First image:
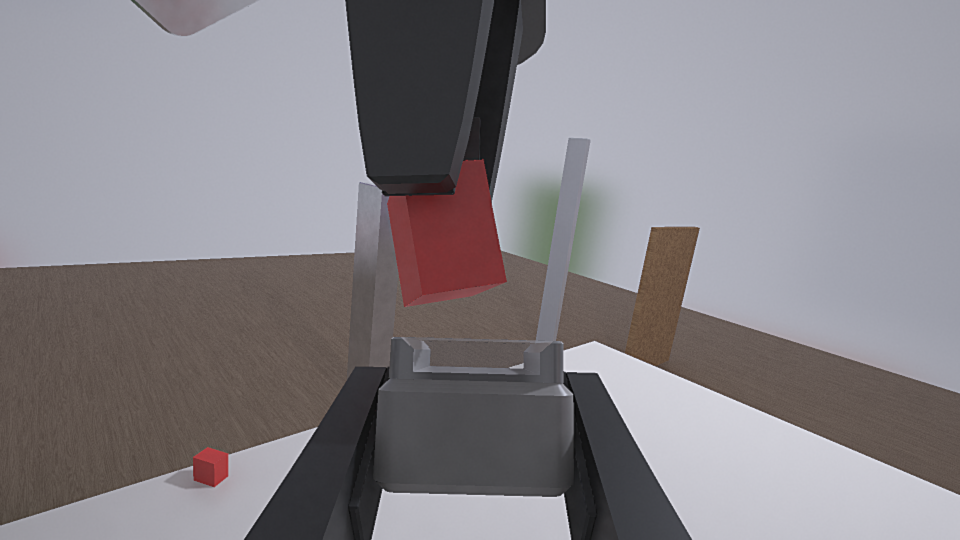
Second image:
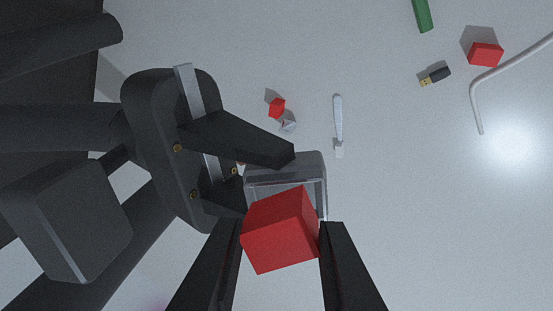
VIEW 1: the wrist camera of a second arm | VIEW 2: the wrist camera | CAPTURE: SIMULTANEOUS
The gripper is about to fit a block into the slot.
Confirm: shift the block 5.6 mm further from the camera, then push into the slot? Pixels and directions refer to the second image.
No. Tilt the block's back end 4° to the right and 12° further from the camera, pivoting on its leading end. Twist it 17° clockwise, as seen from its back end. Then make that move, and guide it straight in.

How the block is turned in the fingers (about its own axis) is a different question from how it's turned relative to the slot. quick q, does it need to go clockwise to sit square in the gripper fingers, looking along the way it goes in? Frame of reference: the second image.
yes

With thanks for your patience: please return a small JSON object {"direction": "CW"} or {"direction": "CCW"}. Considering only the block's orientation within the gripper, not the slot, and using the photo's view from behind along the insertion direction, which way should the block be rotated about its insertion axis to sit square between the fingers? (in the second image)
{"direction": "CW"}
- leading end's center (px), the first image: (451, 295)
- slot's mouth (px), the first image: (477, 341)
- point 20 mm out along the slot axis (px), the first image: (479, 244)
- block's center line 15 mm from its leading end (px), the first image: (438, 225)
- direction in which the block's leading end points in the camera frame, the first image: [0.18, 0.98, -0.12]
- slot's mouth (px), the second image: (286, 207)
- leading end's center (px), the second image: (284, 210)
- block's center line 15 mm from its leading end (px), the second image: (281, 230)
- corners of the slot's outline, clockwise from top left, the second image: (251, 190), (316, 184), (319, 222), (259, 227)
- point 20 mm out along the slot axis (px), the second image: (286, 240)
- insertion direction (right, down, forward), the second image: [0.03, -0.47, 0.88]
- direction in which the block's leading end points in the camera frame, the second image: [0.11, -0.28, 0.95]
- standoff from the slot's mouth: 9.1 mm
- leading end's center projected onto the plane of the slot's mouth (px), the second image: (284, 197)
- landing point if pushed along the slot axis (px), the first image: (449, 340)

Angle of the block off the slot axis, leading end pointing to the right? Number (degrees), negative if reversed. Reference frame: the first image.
12

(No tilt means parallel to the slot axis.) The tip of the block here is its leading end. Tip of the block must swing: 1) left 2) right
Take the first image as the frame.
1
